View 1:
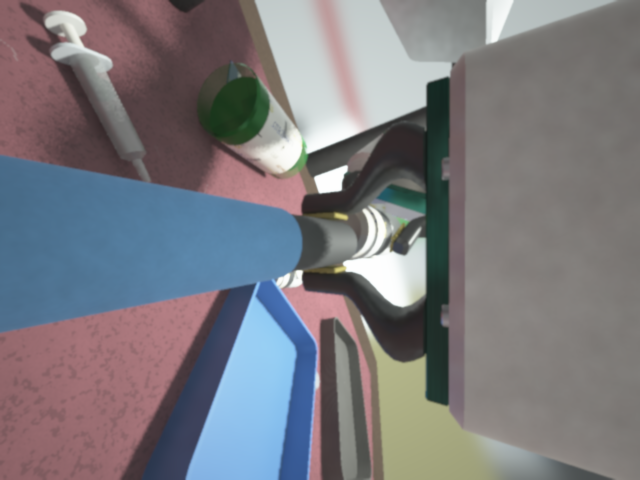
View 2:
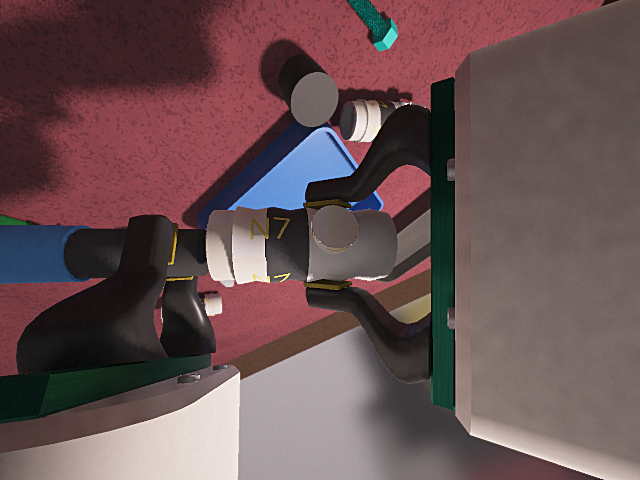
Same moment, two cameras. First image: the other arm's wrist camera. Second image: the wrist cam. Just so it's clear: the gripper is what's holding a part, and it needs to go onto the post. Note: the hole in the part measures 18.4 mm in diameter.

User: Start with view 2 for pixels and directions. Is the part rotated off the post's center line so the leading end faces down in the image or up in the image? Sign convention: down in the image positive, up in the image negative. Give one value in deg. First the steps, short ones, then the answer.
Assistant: Leading end at (215, 245)
50 mm back along its center line: (350, 244)
If it were straight, that would be at (350, 244)
The difference has a component of 0.0 px up in the image
At about 2.55 px/mm, that's 0.0 / 2.55 = 0.0 mm
Its tail end leans asin(0.0 / 50) = 0° that way
Answer: 0

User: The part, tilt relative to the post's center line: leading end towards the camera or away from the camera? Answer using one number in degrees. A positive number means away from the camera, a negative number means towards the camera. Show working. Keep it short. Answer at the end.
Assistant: If it were straight, the part would be seen about 76° from end-on
It's seen about 76° from end-on
Its tail end leans 76 - 76 = 0°
Answer: 0

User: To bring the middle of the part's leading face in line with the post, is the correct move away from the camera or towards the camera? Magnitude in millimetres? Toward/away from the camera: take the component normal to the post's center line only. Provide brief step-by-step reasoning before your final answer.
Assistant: View 2: leading end at (215, 245), post at (204, 252)
View 1: leading end at (341, 230), post at (337, 242)
Let g be the gap along the axis, d the offset away from view 2's camera, and s the offset downward in view 2
s ≈ -2.6 mm
In view 2 it looks 3.7 mm out along the axis: 0.96 g + 0.28 d = 3.7
In view 1 it looks -5.6 mm across the axis (down is positive): 0.93 d + 0.37 s = -5.6
Solving: g = 5.3 mm, d = -5.0 mm
Answer: away, 5.0 mm

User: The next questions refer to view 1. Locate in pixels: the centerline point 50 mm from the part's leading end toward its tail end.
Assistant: (376, 233)

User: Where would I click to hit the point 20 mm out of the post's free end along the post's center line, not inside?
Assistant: (355, 242)

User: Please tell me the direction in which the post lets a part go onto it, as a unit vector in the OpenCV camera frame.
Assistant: [-0.52, 0.01, -0.86]

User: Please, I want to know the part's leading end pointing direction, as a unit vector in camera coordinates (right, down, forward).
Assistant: [-0.52, 0.01, -0.86]

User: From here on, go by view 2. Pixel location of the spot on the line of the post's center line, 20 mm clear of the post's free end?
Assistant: (258, 252)

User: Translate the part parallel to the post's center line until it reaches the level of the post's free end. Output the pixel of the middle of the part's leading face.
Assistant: (200, 245)

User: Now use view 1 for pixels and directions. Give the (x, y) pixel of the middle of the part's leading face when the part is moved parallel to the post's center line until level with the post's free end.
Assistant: (336, 229)
